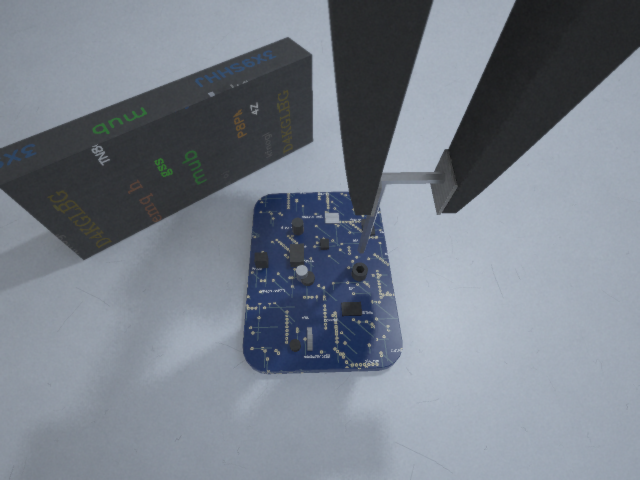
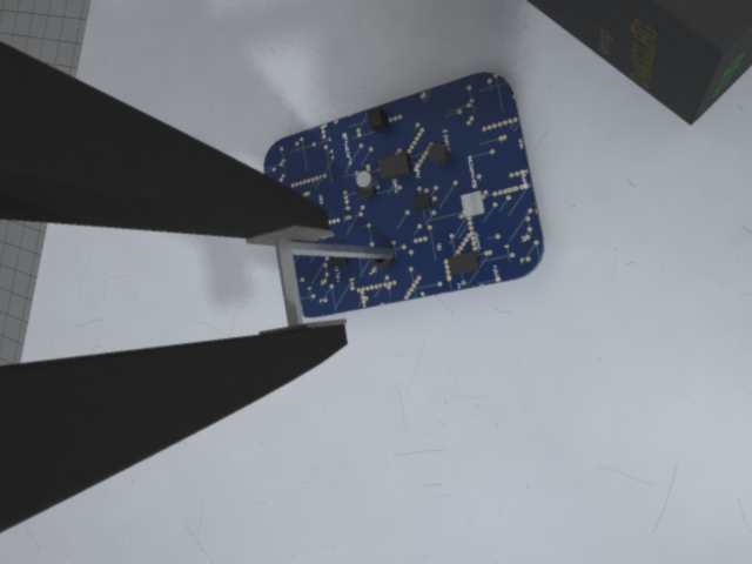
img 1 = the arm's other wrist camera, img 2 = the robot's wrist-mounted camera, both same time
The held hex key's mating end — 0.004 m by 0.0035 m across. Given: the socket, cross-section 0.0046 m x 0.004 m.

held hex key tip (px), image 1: [361, 250]
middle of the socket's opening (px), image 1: [360, 269]
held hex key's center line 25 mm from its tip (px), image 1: [368, 226]
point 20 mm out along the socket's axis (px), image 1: [364, 248]
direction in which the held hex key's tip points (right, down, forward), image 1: [0.00, 0.44, 0.90]
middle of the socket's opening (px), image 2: [379, 257]
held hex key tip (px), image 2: [389, 253]
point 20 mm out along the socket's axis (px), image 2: [356, 254]
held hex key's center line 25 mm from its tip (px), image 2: [352, 250]
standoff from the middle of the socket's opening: 7 mm
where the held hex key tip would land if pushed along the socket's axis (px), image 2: [396, 254]
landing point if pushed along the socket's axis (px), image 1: [359, 257]

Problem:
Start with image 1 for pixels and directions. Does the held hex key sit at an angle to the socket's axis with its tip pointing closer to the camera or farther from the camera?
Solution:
farther

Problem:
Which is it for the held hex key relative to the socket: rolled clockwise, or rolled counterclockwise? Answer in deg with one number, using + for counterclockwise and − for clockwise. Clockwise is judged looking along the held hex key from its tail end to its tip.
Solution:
-1

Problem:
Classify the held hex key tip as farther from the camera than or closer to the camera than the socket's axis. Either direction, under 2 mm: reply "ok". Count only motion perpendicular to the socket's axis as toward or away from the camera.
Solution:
farther

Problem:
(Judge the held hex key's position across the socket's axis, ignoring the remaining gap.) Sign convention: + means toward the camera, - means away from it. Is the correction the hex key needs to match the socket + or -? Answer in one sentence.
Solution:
The correction is +.

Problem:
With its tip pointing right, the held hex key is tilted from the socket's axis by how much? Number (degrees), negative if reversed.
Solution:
-2

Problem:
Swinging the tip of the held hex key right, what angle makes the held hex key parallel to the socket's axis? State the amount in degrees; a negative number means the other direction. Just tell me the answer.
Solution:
2
